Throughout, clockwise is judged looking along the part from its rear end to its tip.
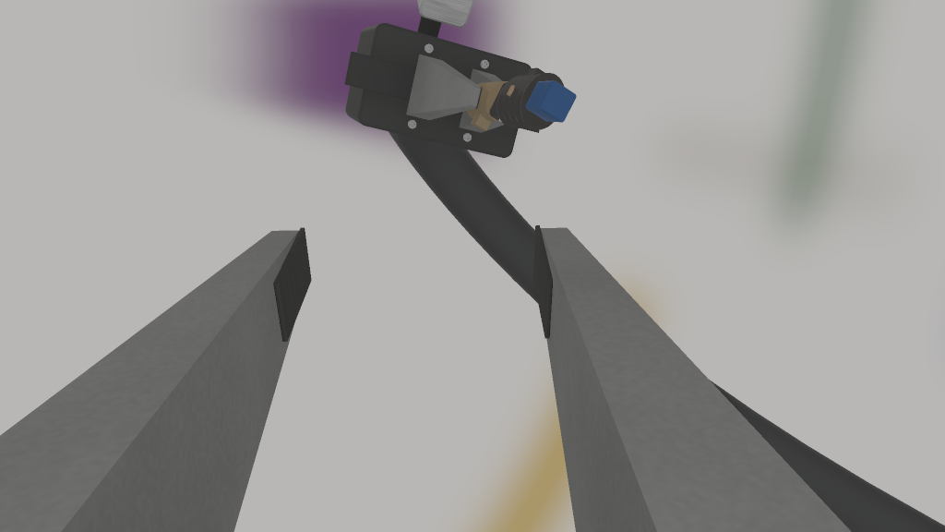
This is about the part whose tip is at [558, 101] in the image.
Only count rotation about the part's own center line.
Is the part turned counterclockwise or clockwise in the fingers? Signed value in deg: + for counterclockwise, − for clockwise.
16
